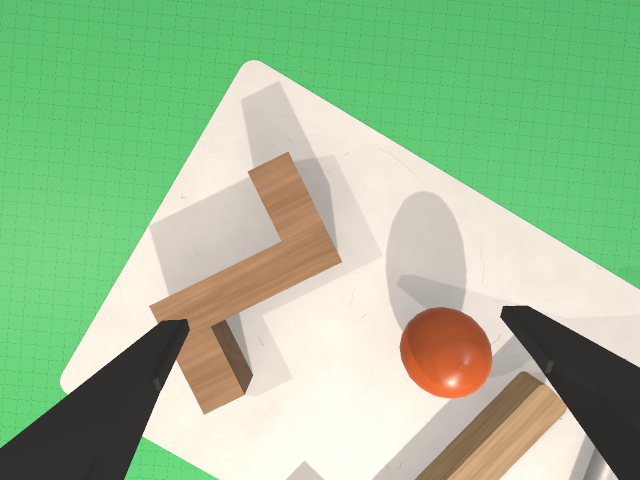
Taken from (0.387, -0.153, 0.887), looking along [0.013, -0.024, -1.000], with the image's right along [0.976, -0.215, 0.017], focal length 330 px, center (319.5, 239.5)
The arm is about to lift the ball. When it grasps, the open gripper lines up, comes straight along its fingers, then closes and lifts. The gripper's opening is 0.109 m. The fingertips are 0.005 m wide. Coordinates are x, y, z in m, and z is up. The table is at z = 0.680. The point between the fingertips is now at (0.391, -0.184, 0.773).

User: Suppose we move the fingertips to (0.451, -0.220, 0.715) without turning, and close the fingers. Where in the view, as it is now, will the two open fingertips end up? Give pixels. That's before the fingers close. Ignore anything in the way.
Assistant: (357, 335) and (561, 326)

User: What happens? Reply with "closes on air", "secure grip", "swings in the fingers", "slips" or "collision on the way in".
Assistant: slips
